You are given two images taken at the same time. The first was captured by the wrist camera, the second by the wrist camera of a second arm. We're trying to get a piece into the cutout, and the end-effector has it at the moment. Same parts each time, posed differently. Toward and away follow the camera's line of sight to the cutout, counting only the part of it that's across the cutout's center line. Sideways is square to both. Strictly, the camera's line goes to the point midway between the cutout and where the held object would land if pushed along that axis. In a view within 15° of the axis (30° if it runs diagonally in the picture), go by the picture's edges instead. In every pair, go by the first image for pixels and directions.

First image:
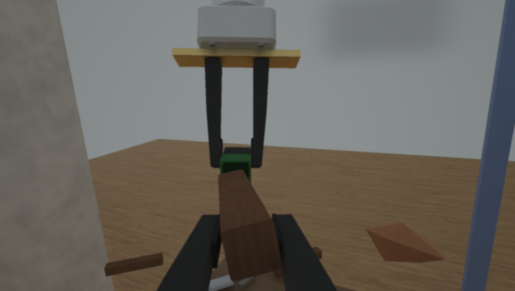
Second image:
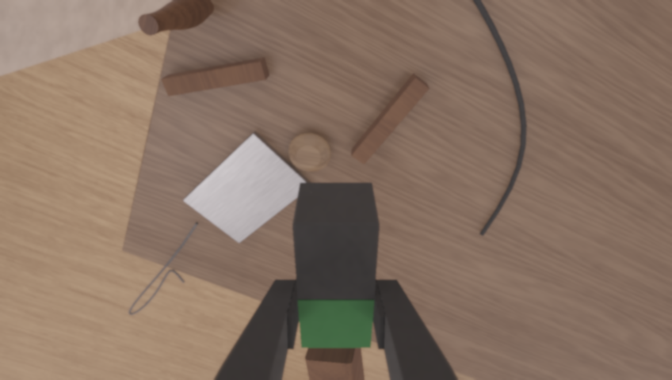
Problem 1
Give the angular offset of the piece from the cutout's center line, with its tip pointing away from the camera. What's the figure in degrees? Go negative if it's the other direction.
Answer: 8

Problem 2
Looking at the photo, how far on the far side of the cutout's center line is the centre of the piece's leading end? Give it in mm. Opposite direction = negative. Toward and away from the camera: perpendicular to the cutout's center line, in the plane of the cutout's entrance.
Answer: 1.7

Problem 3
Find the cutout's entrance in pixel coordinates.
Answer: [235, 175]

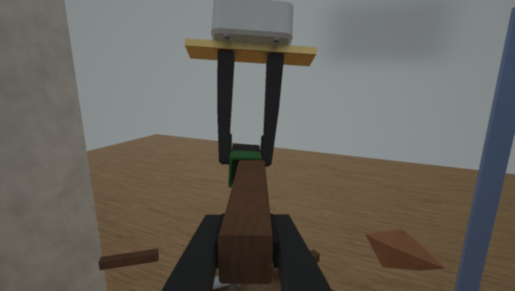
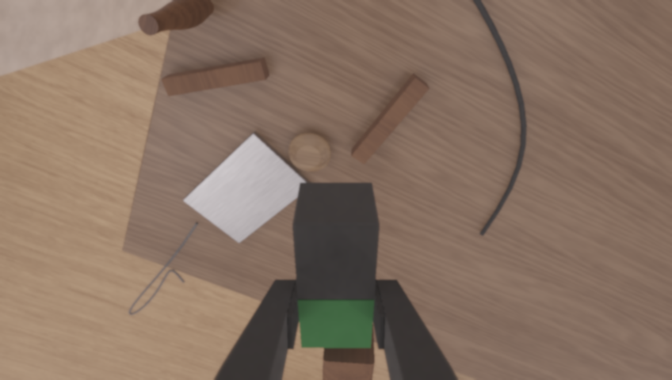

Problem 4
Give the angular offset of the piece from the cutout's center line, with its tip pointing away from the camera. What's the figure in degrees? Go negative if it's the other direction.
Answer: 0

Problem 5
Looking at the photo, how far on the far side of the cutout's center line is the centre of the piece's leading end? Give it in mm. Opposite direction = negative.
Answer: -2.1

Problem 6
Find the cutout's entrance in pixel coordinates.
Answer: [244, 172]

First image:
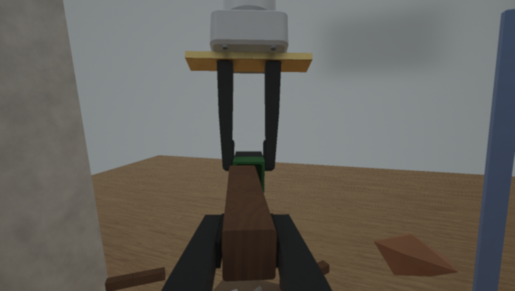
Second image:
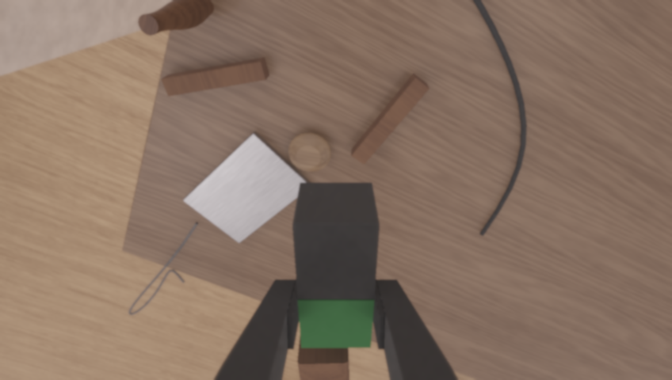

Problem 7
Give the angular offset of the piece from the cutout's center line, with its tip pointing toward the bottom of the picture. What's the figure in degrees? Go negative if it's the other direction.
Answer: 0

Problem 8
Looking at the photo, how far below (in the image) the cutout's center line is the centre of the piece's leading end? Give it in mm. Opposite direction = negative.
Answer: -1.7

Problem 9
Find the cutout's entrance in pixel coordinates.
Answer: [248, 177]

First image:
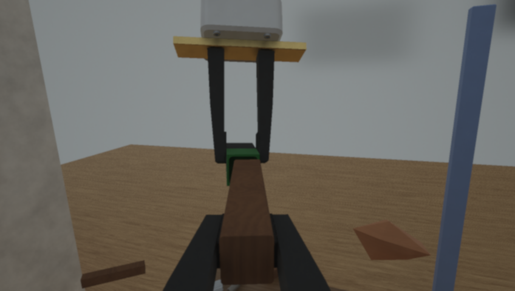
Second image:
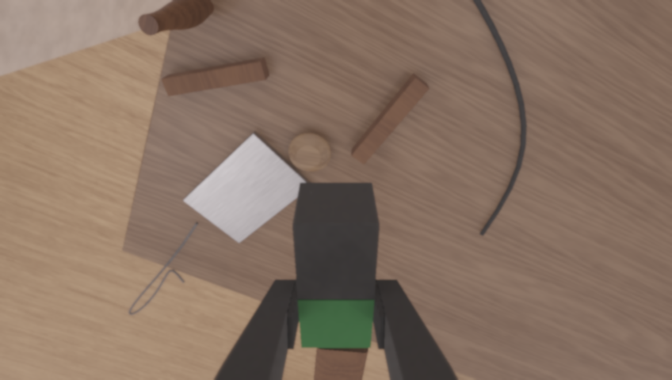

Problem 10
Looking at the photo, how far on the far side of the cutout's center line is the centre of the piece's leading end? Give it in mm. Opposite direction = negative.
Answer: 0.7

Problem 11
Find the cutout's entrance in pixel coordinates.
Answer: [243, 170]

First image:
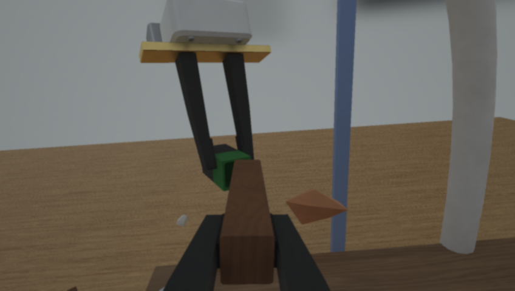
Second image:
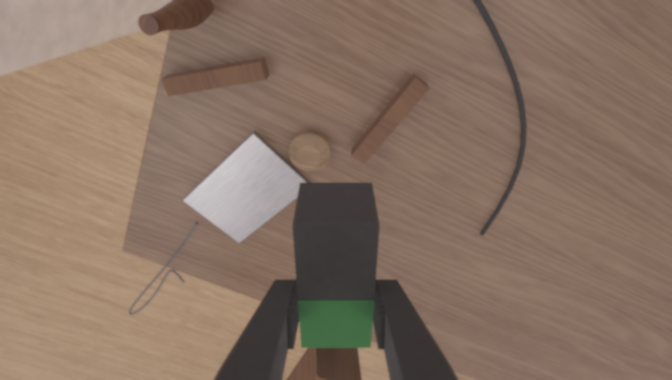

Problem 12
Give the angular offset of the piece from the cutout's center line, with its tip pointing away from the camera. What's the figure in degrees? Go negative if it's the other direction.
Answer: 23

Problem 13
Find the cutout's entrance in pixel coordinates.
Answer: [237, 173]
